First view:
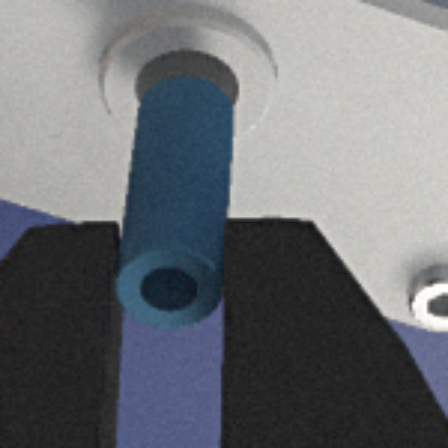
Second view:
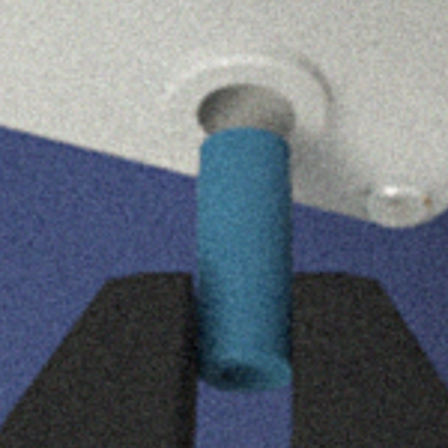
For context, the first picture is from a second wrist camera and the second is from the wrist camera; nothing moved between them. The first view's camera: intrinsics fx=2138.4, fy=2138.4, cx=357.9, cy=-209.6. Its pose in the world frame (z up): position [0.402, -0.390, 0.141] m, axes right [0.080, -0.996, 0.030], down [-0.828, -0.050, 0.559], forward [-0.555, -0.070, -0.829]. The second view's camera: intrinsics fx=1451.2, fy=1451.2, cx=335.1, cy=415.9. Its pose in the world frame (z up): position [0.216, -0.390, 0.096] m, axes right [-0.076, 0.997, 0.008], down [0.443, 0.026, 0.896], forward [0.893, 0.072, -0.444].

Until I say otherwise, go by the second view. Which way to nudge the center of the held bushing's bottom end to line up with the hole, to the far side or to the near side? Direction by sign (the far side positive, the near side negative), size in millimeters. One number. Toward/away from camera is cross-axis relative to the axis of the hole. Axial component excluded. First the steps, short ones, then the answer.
The second view: tip at x=244, y=152, hole at x=246, y=116
The first view: tip at x=186, y=116, hole at x=187, y=89
Let g be the gap along the axis, d the offset away from the second view's camera, and s the offset to the right in the second view
s ≈ 0.0 mm
In the second view it looks 2.6 mm out along the axis: 0.79 g + 0.62 d = 2.6
In the first view it looks 1.8 mm out along the axis: 0.67 g - 0.74 d + 0.01 s = 1.8
Solving: g = 3.0 mm, d = 0.3 mm
Answer: -0.3

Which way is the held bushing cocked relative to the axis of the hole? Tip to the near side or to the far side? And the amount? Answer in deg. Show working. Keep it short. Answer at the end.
Tip at x=244, y=152
10 mm back along its center line: x=245, y=277
If it were straight, that would be at x=241, y=270
The difference has a component of 7.3 px to the far side
At about 7.68 px/mm, that's 7.3 / 7.68 = 1.0 mm
Its tail end leans asin(1.0 / 10) = 6° that way, so its tip points to the near side
Answer: Near side, 6°

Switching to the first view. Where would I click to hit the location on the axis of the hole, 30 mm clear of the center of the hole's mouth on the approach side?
x=168, y=438

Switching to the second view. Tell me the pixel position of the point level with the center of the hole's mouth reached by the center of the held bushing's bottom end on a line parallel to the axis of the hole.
x=245, y=118

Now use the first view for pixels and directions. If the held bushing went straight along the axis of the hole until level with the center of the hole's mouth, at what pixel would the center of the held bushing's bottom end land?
x=187, y=86
